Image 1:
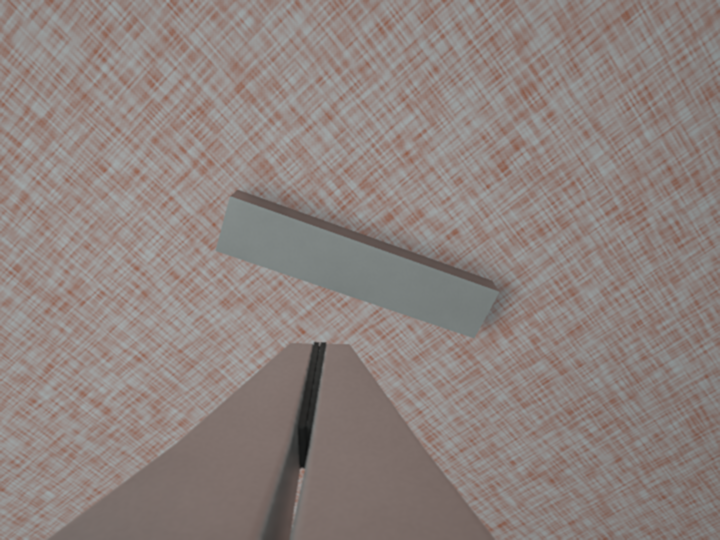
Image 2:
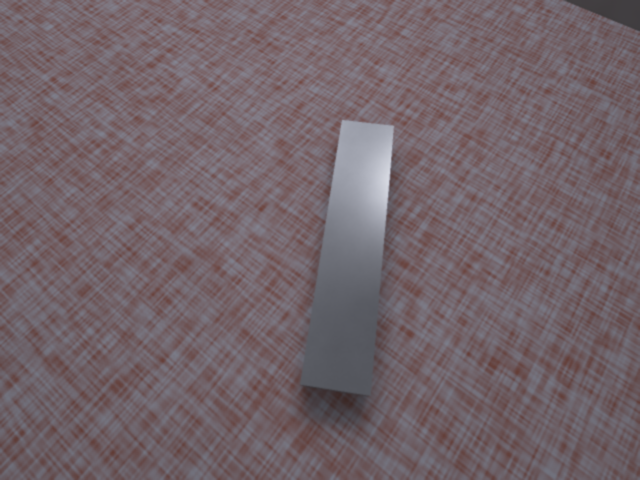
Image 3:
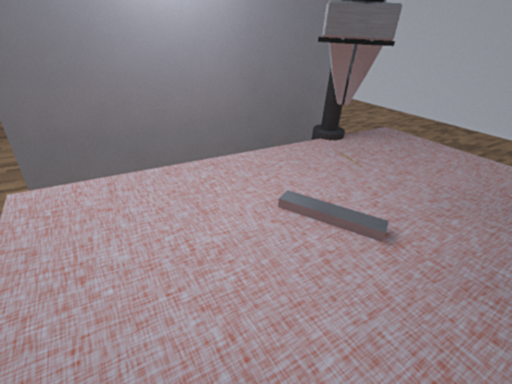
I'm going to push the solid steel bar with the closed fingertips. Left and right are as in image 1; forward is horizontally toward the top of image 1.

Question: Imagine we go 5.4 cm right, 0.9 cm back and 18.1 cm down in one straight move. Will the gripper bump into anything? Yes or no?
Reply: Yes
